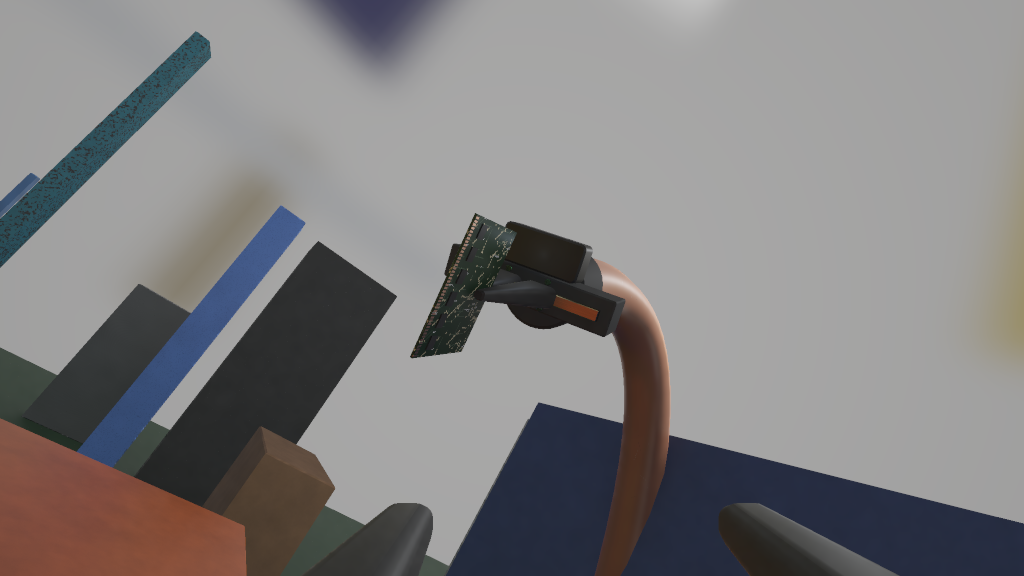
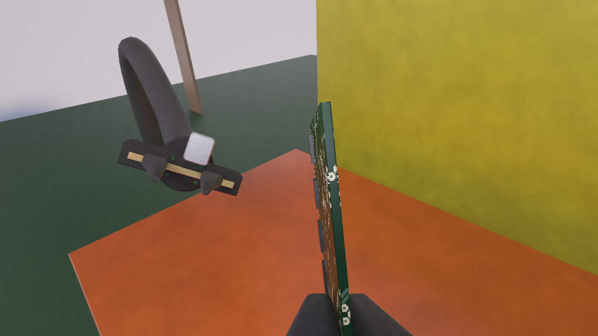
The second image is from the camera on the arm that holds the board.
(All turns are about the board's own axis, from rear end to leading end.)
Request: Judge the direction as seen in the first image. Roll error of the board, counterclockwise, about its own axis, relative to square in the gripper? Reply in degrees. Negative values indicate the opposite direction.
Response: -6
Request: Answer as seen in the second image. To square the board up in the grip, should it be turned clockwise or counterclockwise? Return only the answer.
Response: Clockwise
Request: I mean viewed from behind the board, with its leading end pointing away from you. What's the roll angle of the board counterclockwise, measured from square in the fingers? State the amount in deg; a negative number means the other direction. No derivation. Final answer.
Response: 6
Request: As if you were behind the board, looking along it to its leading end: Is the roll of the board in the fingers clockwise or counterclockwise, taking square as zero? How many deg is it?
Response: Counterclockwise, 6 degrees
